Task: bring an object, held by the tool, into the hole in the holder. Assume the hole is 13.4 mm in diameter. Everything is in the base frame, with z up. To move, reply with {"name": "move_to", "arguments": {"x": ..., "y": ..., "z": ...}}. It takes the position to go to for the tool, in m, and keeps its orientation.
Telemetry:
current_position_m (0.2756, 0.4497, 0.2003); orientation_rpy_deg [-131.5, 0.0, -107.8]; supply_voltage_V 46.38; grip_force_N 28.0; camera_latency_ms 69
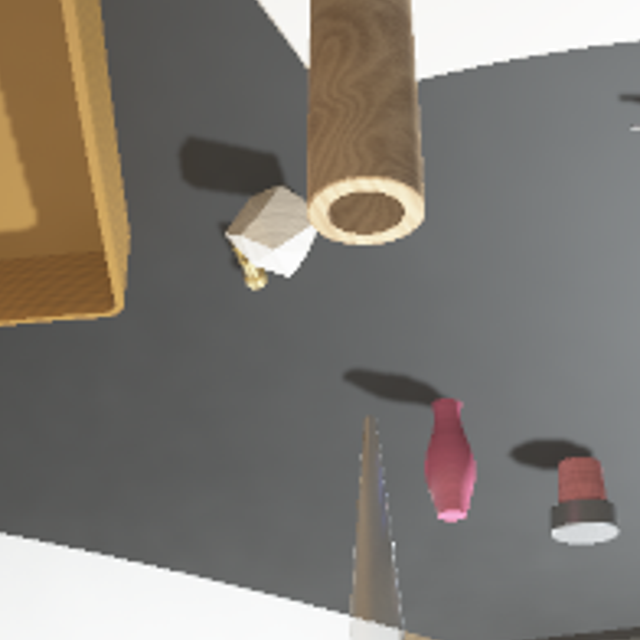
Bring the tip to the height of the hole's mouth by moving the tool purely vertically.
{"name": "move_to", "arguments": {"x": 0.2756, "y": 0.4497, "z": 0.1574}}
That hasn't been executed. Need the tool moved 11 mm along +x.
{"name": "move_to", "arguments": {"x": 0.2866, "y": 0.4497, "z": 0.2003}}
